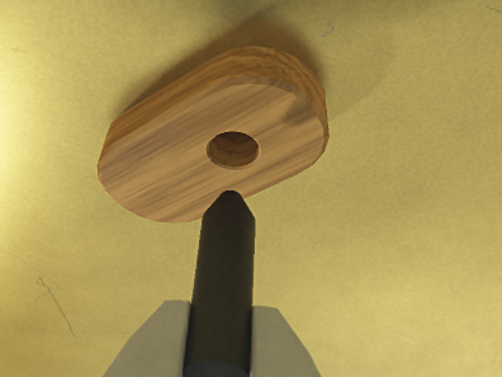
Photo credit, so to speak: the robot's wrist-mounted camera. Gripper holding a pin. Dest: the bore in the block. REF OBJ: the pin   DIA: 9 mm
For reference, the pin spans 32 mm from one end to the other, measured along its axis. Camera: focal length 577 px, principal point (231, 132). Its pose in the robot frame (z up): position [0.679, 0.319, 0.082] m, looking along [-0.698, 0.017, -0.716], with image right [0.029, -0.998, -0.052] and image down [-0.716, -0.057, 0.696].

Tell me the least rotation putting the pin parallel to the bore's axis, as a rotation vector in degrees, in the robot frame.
[1, -3, 0]

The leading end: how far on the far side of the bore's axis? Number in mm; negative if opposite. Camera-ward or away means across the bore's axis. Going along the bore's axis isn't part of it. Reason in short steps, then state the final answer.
Leading end at (230, 197), bore at (233, 151)
Gap along the axis ≈ 8.5 mm
Pushed straight in, it lands at (233, 162)
Its miss has a component of 11.0 px further from the camera
Scale that way ≈ 3.74 px/mm
Offset = 11.0 / 3.74 = 2.9 mm
So: 2.9

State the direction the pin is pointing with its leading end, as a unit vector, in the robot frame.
[-0.06, -0.01, -1.00]

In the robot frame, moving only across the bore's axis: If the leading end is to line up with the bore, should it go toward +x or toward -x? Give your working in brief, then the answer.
Move to the right ≈ 0.0 mm, along [-0.02, -1.00, 0.00]
Move further from the camera ≈ -2.9 mm, along [-1.00, 0.02, 0.00]
x: 0.0 × -0.02 + -2.9 × -1.0 = 2.9 mm
So: +x

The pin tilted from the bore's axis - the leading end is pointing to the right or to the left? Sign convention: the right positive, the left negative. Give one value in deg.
1

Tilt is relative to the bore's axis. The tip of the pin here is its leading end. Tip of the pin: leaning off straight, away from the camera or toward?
Away

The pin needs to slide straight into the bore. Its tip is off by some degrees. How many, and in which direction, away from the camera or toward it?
3 degrees, away from the camera.

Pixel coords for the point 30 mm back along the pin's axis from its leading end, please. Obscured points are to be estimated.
(217, 361)

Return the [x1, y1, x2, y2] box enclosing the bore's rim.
[208, 132, 259, 168]

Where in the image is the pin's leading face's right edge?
(241, 198)

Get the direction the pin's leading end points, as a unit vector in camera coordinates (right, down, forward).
[0.06, -0.65, 0.75]

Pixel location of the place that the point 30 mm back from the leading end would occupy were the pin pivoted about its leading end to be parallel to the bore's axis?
(219, 367)

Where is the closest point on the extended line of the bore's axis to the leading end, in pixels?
(231, 186)
